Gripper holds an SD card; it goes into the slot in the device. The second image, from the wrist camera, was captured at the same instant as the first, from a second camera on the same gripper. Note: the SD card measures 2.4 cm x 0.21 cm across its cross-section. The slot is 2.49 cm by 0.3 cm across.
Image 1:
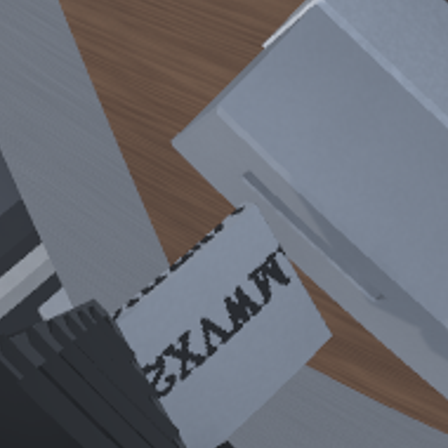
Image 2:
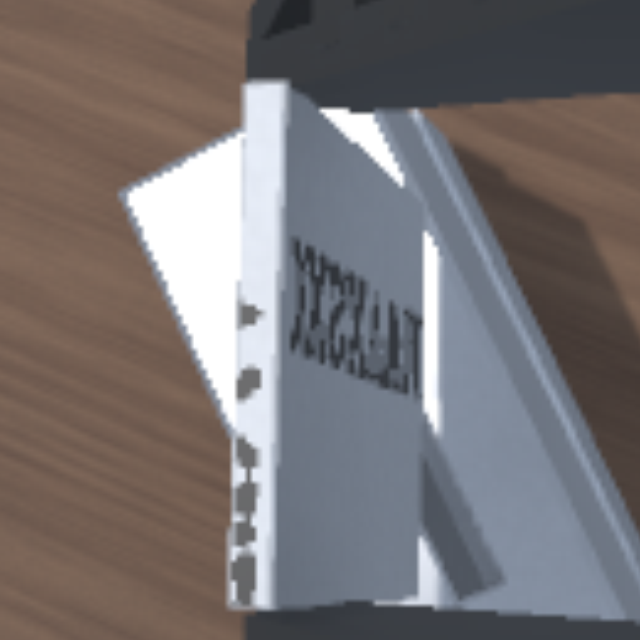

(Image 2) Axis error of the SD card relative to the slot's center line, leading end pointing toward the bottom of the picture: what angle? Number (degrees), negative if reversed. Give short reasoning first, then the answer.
Leading end at [406, 400]
30 mm back along its center line: [269, 345]
If it were straight, that would be at [290, 387]
The difference has a component of 41.5 px toward the top of the picture
At about 21.84 px/mm, that's 41.5 / 21.84 = 1.9 mm
Its back end leans asin(1.9 / 30) = 4° that way, so its leading end points toward the bottom of the picture
Answer: 4
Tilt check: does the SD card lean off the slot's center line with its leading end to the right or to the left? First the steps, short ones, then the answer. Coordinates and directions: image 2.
Leading end at [406, 400]
30 mm back along its center line: [269, 345]
If it were straight, that would be at [290, 387]
The difference has a component of 22.1 px to the left
At about 21.22 px/mm, that's 22.1 / 21.22 = 1.0 mm
Its back end leans asin(1.0 / 30) = 2° that way, so its leading end points to the right
Answer: right
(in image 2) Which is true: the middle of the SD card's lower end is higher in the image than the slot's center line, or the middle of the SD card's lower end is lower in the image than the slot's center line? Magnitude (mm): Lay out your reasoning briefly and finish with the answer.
Leading end at [406, 400], slot at [396, 415]
Gap along the axis ≈ 5.9 mm
Pushed straight in, it lands at [422, 402]
Its miss has a component of 13.2 px toward the top of the picture
Scale that way ≈ 15.62 px/mm
Offset = 13.2 / 15.62 = 0.8 mm
Answer: 0.8 mm higher
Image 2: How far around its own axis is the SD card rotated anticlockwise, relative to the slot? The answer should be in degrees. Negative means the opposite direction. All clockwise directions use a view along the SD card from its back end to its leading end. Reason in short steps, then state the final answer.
Across its leading end, its midline runs from [402, 597] to [410, 206]
Matched to the slot, that would run from [489, 579] to [326, 227]
So it's rolled about 26° clockwise
Answer: -26
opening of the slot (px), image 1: [313, 239]
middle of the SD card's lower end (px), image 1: [291, 271]
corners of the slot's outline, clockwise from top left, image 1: [241, 177], [250, 172], [386, 299], [374, 301]
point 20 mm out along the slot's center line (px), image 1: [209, 354]
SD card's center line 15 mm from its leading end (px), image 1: [203, 353]
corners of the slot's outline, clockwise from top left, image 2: [293, 253], [334, 232], [501, 581], [458, 601]
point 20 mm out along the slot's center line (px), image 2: [328, 410]
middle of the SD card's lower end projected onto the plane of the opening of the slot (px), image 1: [320, 237]
